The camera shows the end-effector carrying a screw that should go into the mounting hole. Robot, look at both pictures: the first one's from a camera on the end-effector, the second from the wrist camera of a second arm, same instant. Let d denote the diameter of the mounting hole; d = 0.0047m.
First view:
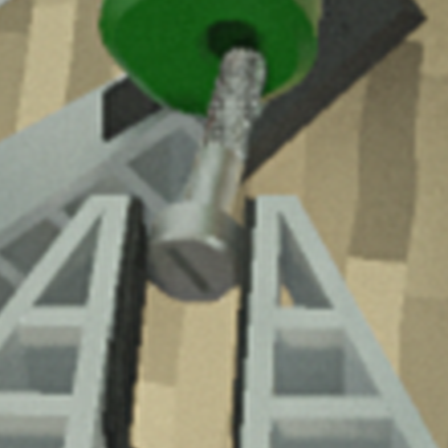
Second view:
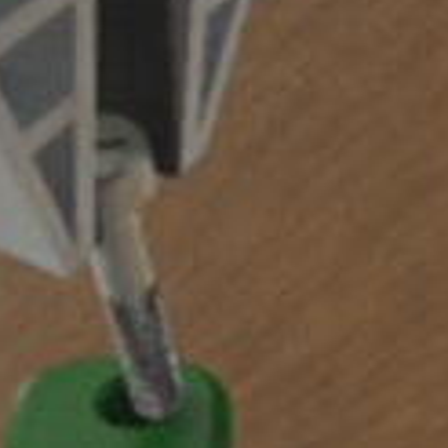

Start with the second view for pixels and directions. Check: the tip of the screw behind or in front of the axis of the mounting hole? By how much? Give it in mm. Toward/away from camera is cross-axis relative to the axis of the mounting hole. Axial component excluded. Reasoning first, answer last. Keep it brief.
The second view: leading end at (158, 398), mounting hole at (131, 400)
The first view: leading end at (244, 66), mounting hole at (232, 46)
Let g be the gap along the axis, d the offset away from the second view's camera, and s the offset to the right in the second view
s ≈ 2.1 mm
In the second view it looks -0.1 mm out along the axis: 0.69 g + 0.73 d - 0.01 s = -0.1
In the first view it looks 1.7 mm out along the axis: 0.64 g - 0.55 d + 0.54 s = 1.7
Solving: g = 0.4 mm, d = -0.5 mm
Final answer: 0.5 mm in front

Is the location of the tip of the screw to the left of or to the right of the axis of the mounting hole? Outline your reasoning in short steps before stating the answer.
Leading end at (158, 398), mounting hole at (131, 400)
Gap along the axis ≈ 0.4 mm
Pushed straight in, it lands at (158, 402)
Its miss has a component of 27.3 px to the right
Scale that way ≈ 12.8 px/mm
Offset = 27.3 / 12.8 = 2.1 mm
Final answer: Right

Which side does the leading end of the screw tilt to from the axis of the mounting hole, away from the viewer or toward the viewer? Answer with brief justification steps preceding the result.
If it were straight, the screw would be seen about 43° from end-on
It's seen about 41° from end-on
Its rear end leans 43 - 41 = 2° toward the viewer, so its leading end points away from the viewer
Final answer: Away
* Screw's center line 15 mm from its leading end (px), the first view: (215, 177)
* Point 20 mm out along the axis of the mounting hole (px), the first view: (220, 211)
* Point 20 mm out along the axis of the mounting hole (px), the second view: (111, 202)
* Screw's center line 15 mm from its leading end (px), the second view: (120, 264)
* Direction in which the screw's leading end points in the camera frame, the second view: [0.13, 0.53, 0.84]
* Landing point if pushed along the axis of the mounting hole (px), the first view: (245, 63)
